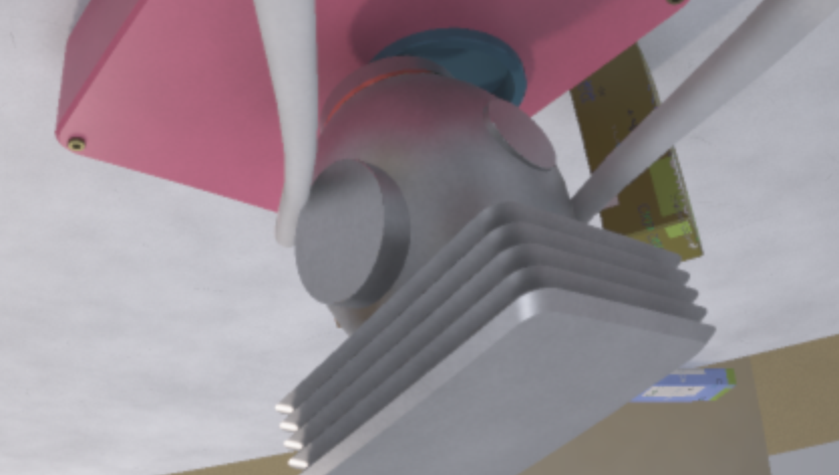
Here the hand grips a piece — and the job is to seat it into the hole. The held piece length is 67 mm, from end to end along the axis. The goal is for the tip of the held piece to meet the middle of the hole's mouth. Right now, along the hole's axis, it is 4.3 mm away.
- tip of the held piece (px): [388, 107]
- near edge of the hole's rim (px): [439, 49]
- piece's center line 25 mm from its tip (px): [430, 207]
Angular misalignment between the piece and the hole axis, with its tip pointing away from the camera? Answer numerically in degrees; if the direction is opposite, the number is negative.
4
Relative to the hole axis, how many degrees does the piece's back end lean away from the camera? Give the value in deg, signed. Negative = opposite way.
-4
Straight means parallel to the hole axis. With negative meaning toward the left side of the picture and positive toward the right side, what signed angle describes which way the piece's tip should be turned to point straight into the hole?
+12°
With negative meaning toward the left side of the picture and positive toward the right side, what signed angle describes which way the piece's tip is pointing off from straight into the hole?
-12°
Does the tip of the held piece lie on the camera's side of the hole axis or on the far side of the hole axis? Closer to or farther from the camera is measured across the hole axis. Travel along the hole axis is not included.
camera's side
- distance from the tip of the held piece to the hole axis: 12.0 mm
